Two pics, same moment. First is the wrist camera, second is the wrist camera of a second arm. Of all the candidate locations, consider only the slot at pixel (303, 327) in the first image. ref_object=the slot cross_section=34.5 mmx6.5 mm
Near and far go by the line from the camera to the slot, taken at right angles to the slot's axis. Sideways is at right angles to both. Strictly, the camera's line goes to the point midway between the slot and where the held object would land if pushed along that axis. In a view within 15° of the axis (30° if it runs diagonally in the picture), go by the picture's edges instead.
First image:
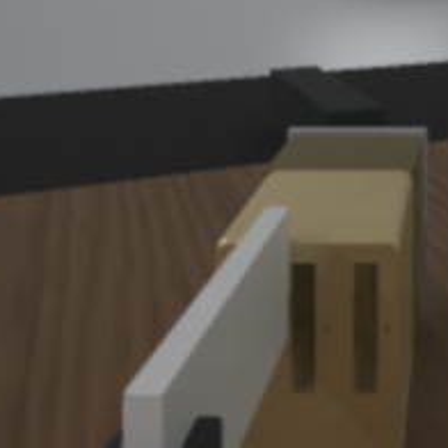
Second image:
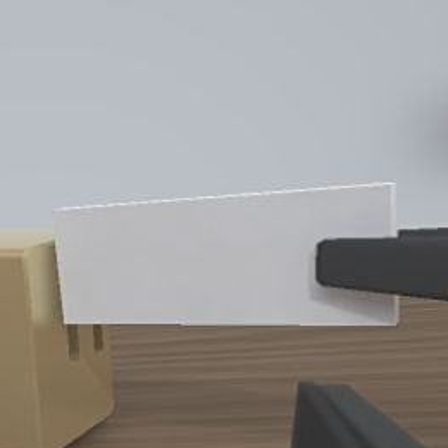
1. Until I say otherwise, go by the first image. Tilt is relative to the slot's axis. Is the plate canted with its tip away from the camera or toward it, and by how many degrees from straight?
Tip away from the camera, 2°
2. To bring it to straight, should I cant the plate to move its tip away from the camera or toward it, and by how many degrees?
Tip toward the camera, 2°
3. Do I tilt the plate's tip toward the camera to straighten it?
Yes.
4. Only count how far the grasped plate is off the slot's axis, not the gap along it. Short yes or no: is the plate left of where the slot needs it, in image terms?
Yes
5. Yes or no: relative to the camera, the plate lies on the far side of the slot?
No
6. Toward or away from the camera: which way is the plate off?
Toward the camera
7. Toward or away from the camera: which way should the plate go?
Away from the camera
